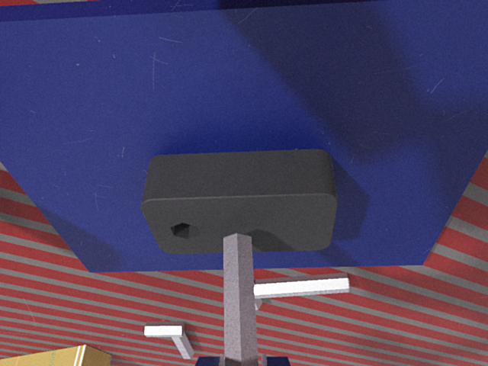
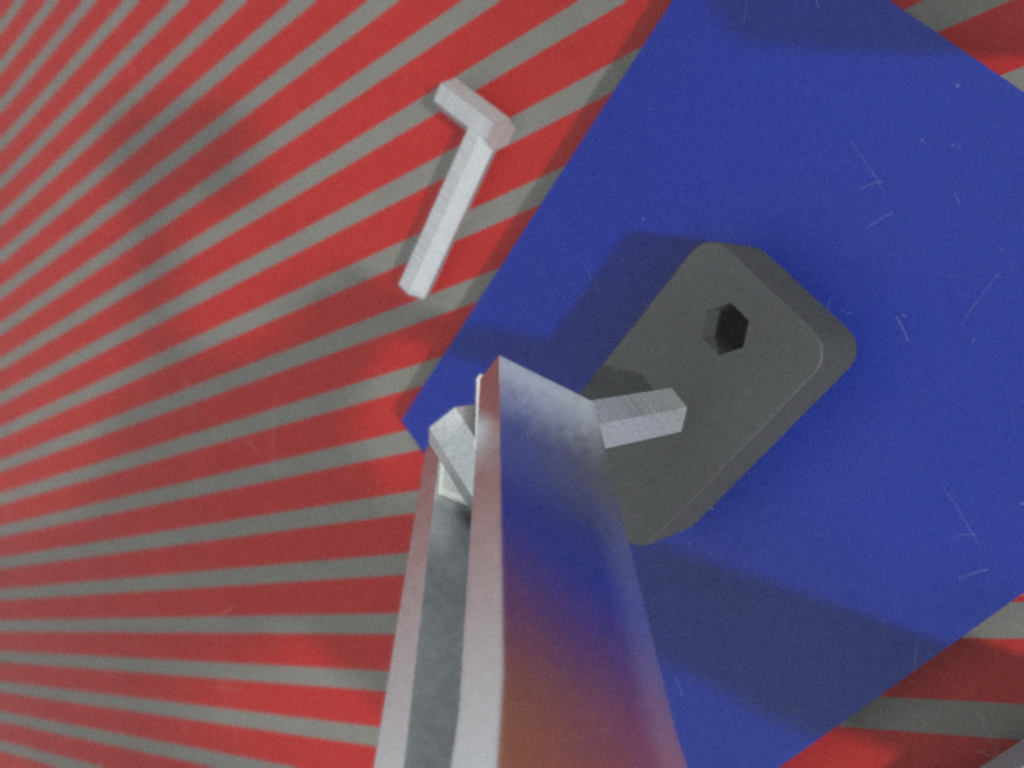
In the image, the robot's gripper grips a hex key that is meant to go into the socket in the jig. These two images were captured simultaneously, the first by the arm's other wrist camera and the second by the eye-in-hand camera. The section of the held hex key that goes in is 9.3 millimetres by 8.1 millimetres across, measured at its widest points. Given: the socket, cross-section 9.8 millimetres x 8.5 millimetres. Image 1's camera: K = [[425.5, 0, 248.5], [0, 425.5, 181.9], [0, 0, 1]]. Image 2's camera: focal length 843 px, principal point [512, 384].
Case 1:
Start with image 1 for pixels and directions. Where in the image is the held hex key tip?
[237, 239]
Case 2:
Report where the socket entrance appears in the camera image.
[185, 231]
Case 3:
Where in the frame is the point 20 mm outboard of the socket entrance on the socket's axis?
[178, 292]
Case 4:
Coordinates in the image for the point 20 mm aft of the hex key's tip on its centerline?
[239, 306]
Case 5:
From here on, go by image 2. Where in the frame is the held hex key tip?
[667, 411]
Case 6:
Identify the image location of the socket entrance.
[724, 328]
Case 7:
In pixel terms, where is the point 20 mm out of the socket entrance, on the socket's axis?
[668, 331]
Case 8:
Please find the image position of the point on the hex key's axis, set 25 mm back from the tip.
[581, 427]
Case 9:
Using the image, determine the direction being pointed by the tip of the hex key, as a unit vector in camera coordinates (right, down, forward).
[0.69, -0.08, 0.72]
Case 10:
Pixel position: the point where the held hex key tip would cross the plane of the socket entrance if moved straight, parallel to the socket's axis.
[683, 408]
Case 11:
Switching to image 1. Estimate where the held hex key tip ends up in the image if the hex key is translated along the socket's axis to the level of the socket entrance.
[237, 222]
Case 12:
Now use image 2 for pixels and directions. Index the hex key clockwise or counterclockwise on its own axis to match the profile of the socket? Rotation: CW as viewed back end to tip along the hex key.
counterclockwise
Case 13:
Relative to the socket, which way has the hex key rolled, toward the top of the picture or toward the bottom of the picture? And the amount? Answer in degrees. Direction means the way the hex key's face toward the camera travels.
3 deg down
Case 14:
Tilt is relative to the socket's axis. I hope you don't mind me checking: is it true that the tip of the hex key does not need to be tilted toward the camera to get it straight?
Yes
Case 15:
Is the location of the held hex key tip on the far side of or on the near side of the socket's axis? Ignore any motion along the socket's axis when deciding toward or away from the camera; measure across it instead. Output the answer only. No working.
far side
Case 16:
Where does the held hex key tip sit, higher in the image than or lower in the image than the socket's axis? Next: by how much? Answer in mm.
13.8 mm lower
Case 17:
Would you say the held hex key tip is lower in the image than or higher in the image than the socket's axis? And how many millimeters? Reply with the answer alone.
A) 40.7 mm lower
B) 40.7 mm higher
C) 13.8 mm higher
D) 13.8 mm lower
D
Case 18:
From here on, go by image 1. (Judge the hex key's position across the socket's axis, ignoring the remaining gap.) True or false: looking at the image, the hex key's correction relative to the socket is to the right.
False
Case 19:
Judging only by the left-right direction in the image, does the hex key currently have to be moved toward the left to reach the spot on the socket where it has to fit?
Yes
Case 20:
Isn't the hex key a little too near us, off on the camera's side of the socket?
Yes
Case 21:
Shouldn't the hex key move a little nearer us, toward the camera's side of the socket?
No
